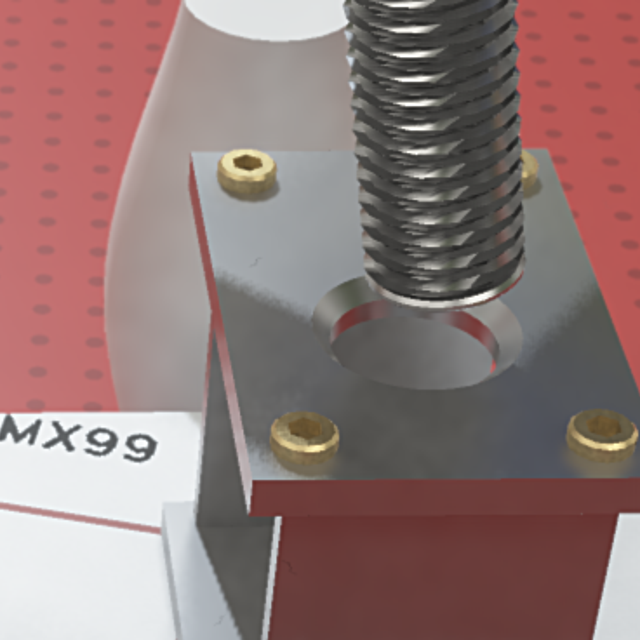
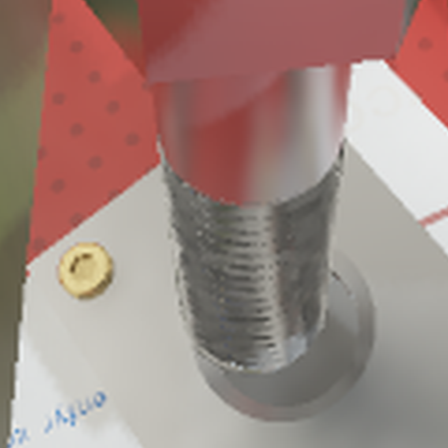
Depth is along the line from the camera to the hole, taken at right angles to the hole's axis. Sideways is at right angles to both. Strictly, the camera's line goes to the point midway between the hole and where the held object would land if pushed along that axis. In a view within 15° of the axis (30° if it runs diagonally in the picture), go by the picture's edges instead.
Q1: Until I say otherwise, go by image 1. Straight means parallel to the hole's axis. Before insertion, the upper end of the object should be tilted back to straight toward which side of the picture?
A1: Right
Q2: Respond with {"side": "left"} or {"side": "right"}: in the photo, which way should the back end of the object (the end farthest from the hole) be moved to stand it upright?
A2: {"side": "right"}
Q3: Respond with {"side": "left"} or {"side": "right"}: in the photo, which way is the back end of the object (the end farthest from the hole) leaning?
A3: {"side": "left"}
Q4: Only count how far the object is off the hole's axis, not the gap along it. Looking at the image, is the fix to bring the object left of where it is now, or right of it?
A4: The fix is to bring it left.
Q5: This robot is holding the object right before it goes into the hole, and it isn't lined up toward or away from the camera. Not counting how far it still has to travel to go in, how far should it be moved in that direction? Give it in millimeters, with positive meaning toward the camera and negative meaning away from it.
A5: -1 mm
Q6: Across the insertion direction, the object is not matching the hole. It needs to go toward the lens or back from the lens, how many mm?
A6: Back from the lens, 1 mm.
